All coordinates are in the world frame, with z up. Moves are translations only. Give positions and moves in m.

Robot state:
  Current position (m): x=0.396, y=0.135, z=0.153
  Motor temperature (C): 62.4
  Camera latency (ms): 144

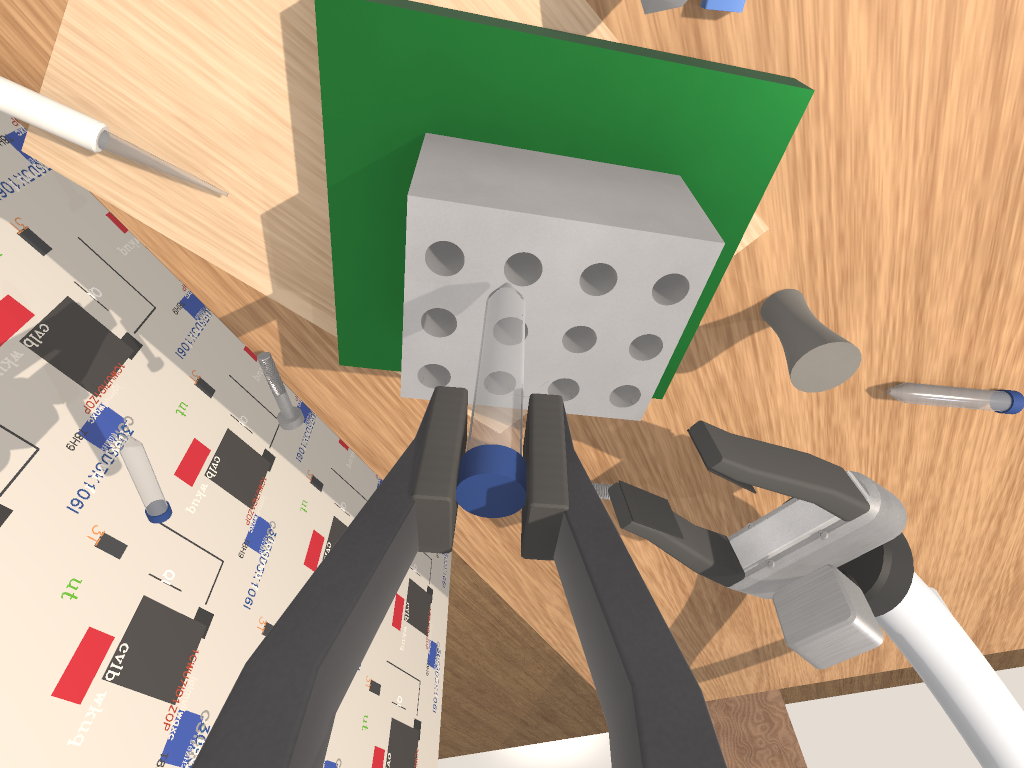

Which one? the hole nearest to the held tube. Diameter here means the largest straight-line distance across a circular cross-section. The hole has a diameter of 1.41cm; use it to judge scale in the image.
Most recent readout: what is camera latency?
144 ms

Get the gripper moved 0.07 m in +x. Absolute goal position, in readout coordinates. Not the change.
x=0.466, y=0.135, z=0.153

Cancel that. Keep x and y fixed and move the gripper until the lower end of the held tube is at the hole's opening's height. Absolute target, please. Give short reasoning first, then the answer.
Now at x=0.396, y=0.135, z=0.153
Move by x=0.000, y=0.000, z=-0.007
x: 0.396 + 0.000 = 0.396
y: 0.135 + 0.000 = 0.135
z: 0.153 - 0.007 = 0.146
So: x=0.396, y=0.135, z=0.146
